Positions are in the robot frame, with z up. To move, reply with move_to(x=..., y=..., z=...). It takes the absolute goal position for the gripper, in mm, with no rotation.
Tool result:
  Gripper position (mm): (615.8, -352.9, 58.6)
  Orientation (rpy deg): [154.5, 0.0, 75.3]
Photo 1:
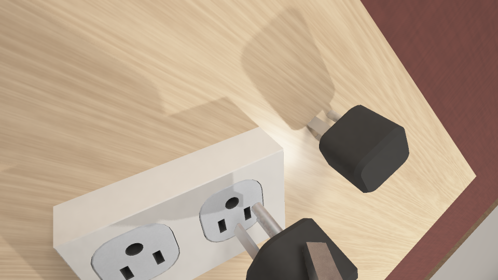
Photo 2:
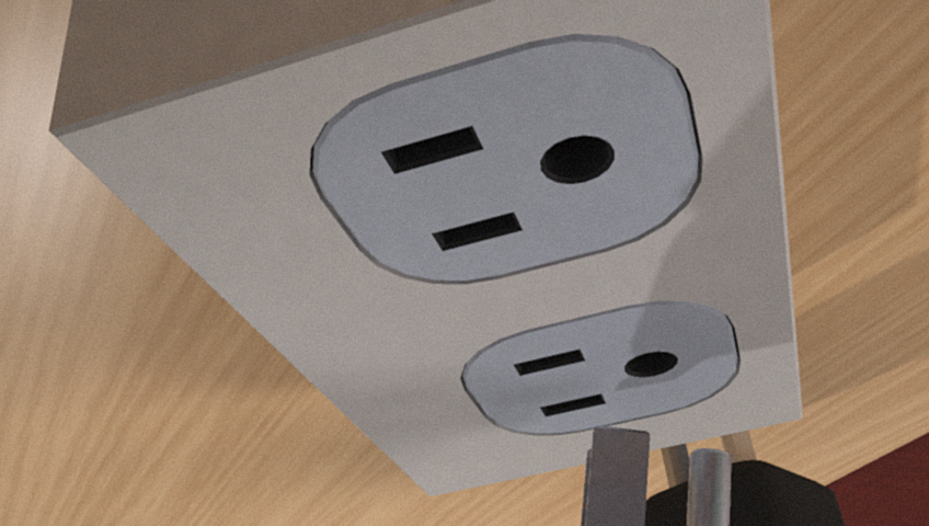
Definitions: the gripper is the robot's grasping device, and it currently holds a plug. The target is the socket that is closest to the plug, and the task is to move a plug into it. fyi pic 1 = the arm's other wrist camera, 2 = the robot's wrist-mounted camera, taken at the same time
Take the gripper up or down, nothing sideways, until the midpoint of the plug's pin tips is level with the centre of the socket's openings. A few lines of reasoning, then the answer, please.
Now at (615.8, -352.9, 58.6)
Move by (0.0, 0.0, -8.5)
x: 615.8 + 0.0 = 615.8
y: -352.9 + 0.0 = -352.9
z: 58.6 - 8.5 = 50.1
So: move_to(x=615.8, y=-352.9, z=50.1)

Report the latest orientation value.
[154.5, 0.0, 75.3]
